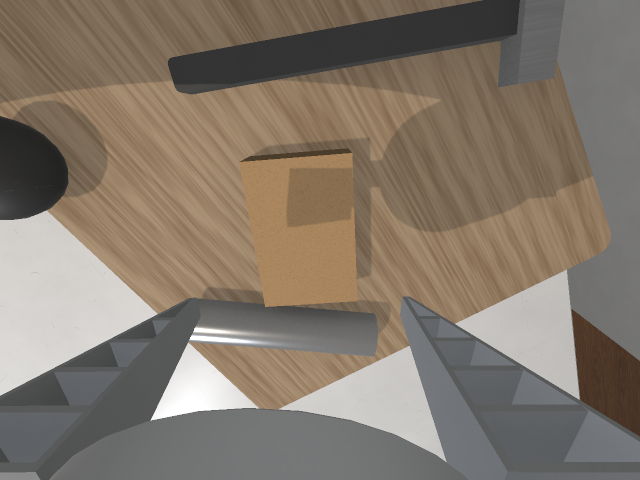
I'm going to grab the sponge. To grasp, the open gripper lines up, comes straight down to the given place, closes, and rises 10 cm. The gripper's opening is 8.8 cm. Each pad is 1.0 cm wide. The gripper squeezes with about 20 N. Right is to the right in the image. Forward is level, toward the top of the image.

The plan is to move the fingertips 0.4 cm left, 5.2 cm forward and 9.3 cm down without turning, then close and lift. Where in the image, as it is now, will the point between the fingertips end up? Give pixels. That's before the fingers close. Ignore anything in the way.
(300, 156)

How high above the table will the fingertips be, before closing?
0.8 cm

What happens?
It's held firmly, and lifts cleanly.

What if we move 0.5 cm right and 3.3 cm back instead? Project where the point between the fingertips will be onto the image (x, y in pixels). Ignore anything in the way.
(312, 363)

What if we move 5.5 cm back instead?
(302, 397)

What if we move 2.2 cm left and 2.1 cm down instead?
(259, 281)

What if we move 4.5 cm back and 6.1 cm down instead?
(307, 308)

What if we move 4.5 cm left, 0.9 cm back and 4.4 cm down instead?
(228, 273)

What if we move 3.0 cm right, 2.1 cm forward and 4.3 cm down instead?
(358, 226)

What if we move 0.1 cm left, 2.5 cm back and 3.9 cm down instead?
(303, 302)

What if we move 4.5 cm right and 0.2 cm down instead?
(402, 304)
